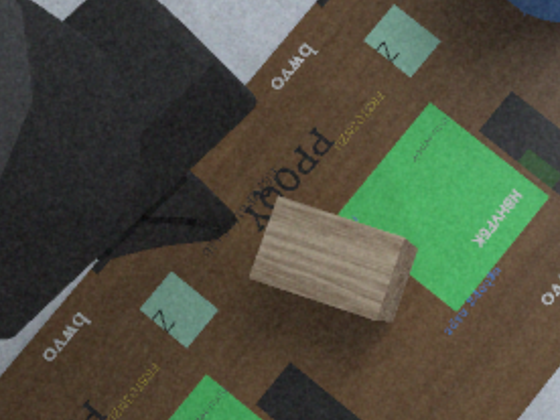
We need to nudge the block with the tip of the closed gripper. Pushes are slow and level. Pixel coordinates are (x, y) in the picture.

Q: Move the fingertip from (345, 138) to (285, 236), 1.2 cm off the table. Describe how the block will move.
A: It slides, and turns counterclockwise by about 35° (seen from above).
